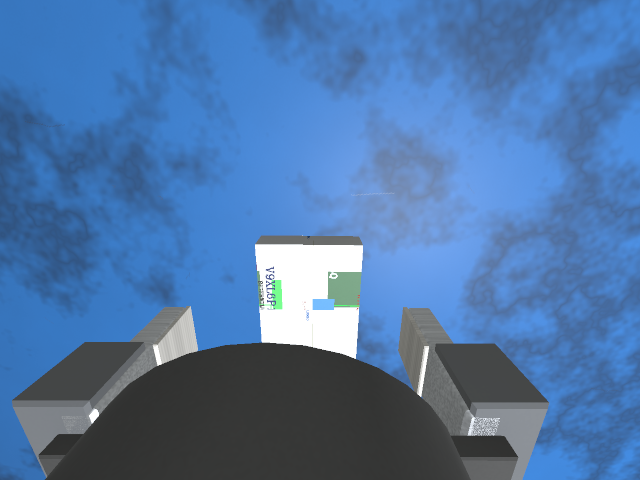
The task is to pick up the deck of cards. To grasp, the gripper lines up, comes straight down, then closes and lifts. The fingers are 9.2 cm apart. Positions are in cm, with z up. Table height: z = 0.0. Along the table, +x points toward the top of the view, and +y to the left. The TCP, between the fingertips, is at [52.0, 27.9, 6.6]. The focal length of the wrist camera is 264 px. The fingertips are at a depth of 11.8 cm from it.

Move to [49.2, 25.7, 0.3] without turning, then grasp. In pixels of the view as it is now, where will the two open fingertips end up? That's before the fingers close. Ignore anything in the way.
[271, 305] and [401, 306]

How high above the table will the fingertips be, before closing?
0.3 cm

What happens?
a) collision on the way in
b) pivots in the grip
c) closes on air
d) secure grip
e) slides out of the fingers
a

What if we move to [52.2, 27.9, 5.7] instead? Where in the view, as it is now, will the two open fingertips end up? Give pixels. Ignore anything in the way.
[203, 313] and [396, 314]

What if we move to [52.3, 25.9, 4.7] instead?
[249, 300] and [428, 300]
